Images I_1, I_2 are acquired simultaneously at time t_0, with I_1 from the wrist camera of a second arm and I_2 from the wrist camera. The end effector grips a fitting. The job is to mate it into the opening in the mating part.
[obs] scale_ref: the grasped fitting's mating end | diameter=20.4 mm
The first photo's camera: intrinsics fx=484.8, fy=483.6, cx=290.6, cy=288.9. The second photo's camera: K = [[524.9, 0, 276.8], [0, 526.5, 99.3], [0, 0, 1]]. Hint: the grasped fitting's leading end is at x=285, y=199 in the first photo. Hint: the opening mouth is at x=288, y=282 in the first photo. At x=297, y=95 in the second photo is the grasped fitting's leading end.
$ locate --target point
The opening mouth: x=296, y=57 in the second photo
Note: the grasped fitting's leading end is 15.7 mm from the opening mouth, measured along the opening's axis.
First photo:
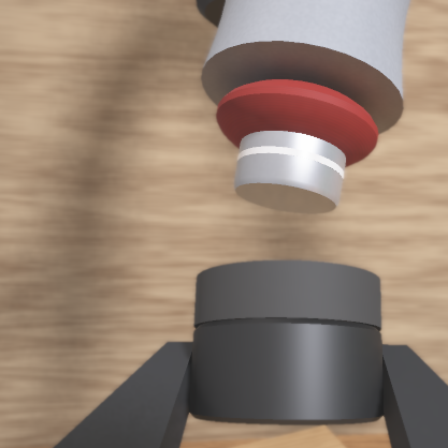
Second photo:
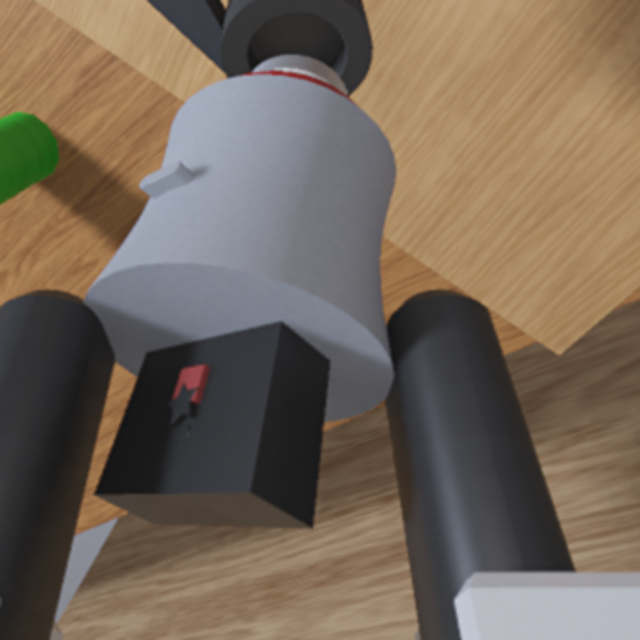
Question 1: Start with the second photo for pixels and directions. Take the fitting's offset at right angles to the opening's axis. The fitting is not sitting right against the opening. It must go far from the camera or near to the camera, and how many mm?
Far from the camera, by 1.8 mm.

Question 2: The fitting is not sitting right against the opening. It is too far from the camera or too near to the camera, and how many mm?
Too near to the camera, by 1.8 mm.

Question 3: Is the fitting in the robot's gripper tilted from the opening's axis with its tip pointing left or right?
Right

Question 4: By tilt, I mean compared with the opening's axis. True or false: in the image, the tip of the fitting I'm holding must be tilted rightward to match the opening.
False

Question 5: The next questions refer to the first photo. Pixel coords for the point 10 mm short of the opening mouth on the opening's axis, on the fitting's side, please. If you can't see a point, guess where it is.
x=289, y=231

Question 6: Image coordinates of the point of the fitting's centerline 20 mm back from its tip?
x=301, y=99

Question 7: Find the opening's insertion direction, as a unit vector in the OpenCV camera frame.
[-0.01, 0.98, -0.19]

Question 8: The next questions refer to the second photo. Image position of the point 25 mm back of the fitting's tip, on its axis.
x=273, y=191

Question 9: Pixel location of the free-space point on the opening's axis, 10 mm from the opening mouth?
x=298, y=84

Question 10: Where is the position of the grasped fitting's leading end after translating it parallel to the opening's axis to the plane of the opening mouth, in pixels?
x=295, y=50

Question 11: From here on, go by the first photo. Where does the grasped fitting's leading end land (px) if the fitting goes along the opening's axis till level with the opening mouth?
x=284, y=280
